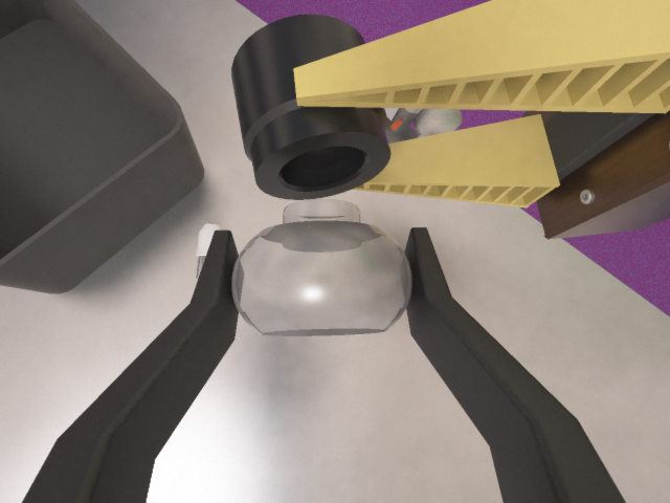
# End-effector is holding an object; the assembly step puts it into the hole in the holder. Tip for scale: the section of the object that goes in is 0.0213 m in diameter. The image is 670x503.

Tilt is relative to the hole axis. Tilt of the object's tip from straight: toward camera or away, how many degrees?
Toward, 4°
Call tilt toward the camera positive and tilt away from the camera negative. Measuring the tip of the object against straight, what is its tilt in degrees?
+4°
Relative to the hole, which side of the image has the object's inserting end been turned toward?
Right
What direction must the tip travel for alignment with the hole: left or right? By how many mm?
Right, 3.0 mm
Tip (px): (321, 209)
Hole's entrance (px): (324, 171)
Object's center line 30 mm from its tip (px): (323, 320)
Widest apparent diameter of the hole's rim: 86 px
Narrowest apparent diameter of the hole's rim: 38 px
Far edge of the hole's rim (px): (327, 188)
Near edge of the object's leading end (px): (318, 198)
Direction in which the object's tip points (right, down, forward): [-0.02, -0.99, 0.16]
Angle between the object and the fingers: 29°
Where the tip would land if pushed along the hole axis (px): (313, 173)
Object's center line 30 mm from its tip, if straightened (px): (345, 317)
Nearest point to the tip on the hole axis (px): (332, 207)
